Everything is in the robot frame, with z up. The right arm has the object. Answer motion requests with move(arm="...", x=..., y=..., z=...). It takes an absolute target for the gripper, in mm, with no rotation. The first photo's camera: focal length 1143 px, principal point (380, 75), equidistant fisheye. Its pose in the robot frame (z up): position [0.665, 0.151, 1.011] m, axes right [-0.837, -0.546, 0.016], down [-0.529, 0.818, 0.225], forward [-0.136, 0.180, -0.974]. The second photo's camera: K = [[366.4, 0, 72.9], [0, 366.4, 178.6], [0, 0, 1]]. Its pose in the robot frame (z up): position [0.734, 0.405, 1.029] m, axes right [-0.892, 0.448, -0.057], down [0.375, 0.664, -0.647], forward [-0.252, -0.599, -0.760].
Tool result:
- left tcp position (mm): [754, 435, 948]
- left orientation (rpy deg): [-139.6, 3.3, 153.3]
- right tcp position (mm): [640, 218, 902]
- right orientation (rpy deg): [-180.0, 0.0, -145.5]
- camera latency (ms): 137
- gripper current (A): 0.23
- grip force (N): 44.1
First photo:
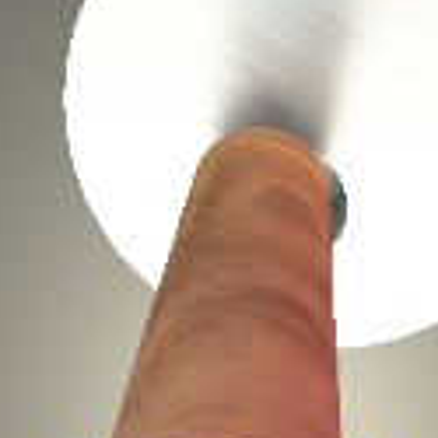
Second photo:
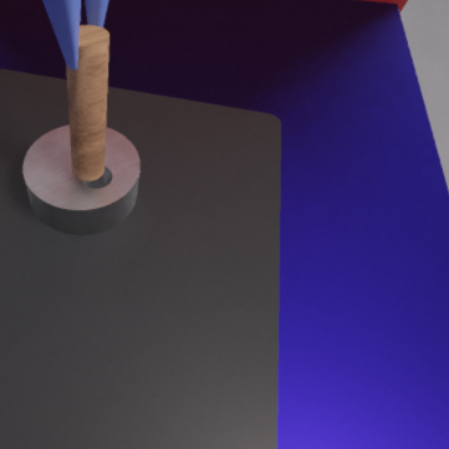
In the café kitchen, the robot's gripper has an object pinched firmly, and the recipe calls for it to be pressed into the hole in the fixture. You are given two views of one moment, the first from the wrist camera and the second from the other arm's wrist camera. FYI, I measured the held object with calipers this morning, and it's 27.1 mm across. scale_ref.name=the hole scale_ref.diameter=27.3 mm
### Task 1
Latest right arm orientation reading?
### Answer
[-180.0, 0.0, -145.5]
